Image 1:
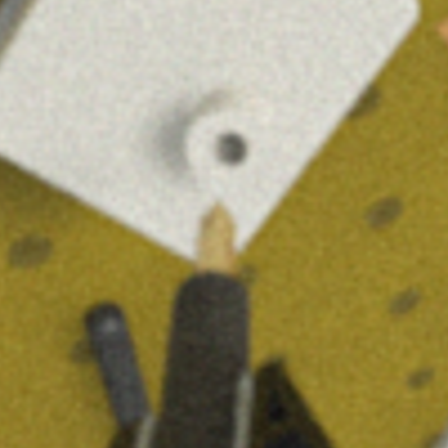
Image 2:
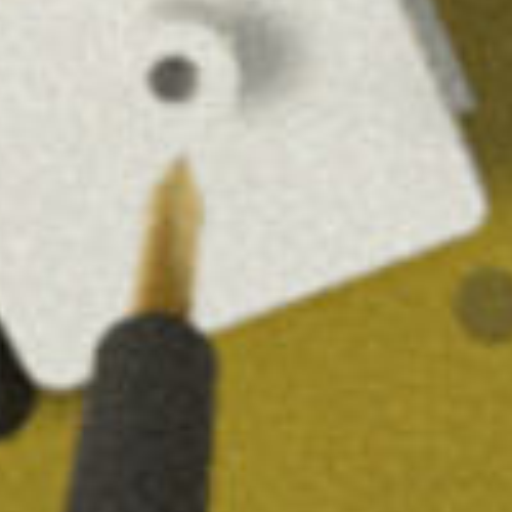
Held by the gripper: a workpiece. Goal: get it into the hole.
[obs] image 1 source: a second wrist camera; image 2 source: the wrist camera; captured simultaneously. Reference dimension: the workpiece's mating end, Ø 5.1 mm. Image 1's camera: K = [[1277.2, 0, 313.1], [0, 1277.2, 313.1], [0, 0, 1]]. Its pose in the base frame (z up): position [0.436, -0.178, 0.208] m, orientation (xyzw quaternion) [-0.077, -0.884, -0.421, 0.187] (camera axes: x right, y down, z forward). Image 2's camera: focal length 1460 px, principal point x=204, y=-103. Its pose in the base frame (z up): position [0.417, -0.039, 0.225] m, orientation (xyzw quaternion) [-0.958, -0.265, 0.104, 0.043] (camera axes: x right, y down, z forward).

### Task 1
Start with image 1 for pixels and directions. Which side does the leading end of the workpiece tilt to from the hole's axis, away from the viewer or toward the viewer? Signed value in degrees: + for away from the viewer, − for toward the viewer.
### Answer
5.0

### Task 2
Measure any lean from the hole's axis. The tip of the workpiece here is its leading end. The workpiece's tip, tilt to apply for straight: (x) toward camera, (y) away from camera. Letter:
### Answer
x

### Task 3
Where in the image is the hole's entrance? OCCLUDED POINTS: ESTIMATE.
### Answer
x=229, y=149

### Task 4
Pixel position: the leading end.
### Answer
x=218, y=201

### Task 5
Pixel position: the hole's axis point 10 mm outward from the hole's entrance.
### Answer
x=227, y=183

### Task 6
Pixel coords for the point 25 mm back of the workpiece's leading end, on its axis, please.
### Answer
x=212, y=292

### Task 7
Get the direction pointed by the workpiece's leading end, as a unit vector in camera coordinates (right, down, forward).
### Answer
[-0.04, -0.50, 0.87]

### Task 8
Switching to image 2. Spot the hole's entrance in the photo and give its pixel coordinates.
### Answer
x=174, y=79

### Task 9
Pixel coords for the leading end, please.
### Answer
x=181, y=157

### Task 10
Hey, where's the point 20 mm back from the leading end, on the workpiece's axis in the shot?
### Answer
x=164, y=294

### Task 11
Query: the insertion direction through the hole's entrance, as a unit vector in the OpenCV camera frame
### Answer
[-0.01, -0.30, 0.95]

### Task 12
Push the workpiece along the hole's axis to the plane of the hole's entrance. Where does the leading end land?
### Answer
x=182, y=85

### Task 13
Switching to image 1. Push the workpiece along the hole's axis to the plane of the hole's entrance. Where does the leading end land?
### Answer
x=223, y=149

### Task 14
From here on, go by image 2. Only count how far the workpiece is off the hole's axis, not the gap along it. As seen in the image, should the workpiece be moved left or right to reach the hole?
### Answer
Left

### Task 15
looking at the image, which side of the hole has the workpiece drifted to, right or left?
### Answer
right
